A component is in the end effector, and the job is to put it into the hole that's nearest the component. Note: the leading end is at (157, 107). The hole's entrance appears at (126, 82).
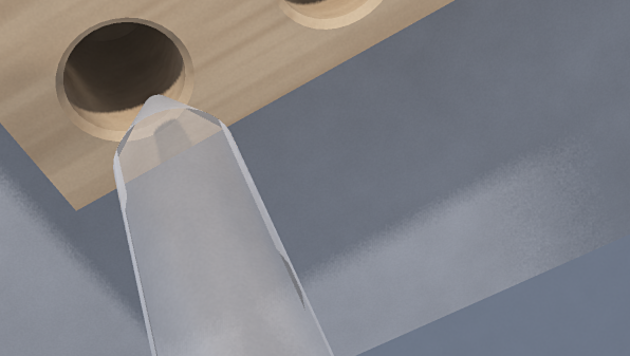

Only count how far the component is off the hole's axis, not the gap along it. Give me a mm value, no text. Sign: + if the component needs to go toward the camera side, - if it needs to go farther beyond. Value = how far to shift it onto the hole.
7.4
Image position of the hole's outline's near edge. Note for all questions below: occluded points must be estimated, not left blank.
(109, 28)
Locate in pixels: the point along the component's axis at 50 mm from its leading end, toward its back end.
(197, 228)
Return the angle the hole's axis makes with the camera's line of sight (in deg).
29°
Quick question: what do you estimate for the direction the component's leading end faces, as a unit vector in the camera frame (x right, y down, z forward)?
[-0.25, -0.57, 0.78]
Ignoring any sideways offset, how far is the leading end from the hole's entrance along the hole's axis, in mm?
3.4 mm
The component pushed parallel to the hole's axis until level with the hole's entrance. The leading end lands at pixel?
(155, 100)
